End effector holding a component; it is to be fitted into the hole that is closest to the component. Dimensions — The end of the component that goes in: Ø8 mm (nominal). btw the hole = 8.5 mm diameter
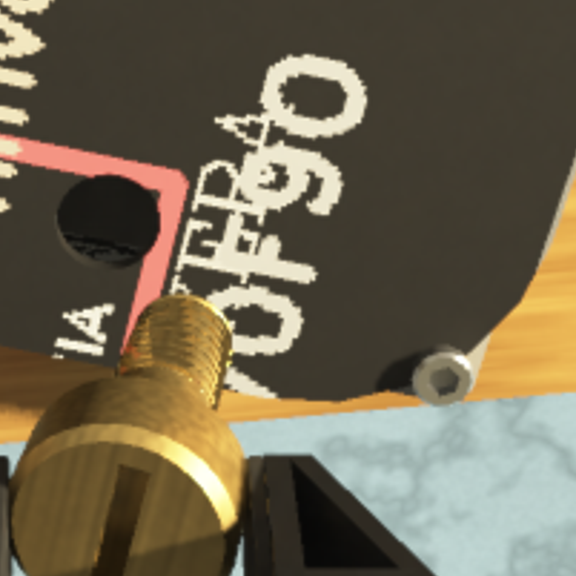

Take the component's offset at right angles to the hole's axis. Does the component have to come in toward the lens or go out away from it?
in

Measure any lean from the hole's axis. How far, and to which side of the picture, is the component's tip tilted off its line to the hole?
11° to the right

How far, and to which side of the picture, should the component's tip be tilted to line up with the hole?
11° to the left

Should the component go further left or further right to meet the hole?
left

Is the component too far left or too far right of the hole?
right
